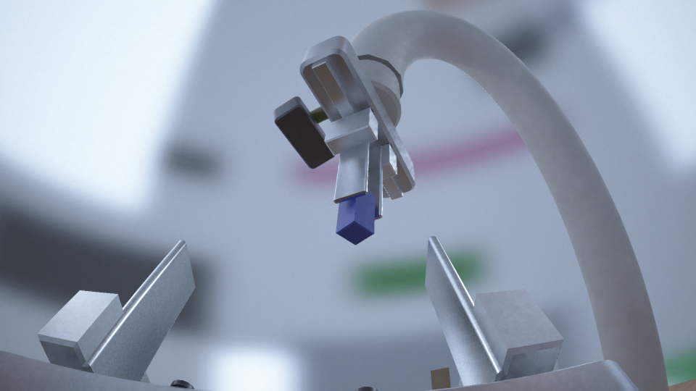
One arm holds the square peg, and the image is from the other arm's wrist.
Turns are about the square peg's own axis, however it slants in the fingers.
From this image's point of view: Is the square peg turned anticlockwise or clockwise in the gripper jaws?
Anticlockwise
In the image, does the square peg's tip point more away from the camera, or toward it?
Toward
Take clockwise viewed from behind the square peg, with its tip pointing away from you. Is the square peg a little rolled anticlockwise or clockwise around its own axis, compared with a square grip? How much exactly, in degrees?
Clockwise, 21°
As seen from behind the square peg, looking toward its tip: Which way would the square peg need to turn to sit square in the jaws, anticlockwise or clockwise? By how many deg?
Anticlockwise, 21°
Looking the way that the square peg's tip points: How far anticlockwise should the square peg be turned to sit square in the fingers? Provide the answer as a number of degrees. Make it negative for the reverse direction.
+21
